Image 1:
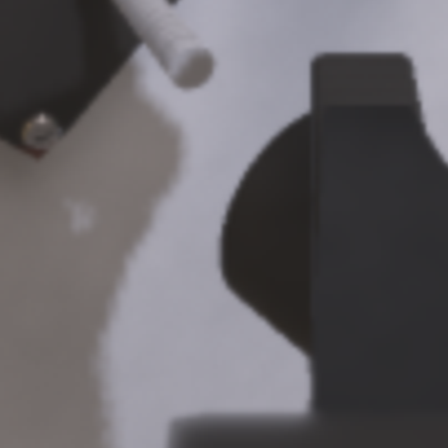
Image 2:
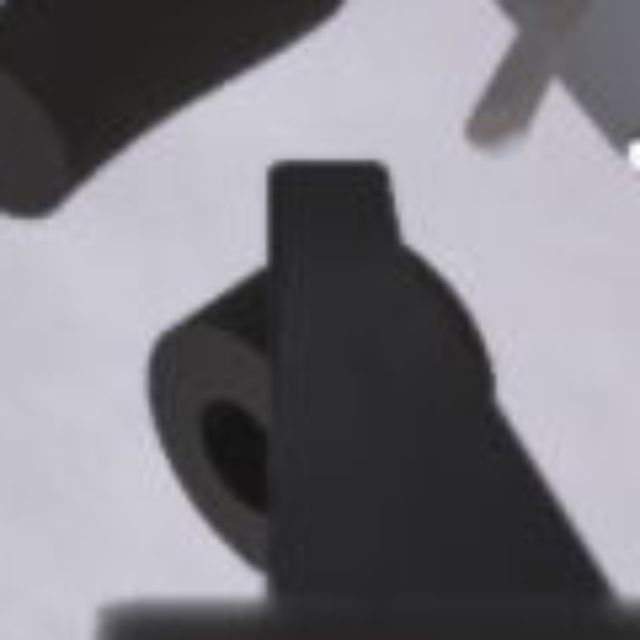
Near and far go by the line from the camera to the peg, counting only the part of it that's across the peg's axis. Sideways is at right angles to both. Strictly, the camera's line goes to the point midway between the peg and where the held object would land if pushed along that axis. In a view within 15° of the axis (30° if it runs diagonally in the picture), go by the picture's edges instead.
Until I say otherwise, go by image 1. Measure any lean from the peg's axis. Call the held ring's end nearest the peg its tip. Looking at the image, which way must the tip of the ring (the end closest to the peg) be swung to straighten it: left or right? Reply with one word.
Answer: right
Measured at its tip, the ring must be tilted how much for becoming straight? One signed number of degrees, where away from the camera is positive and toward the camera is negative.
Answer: +12°
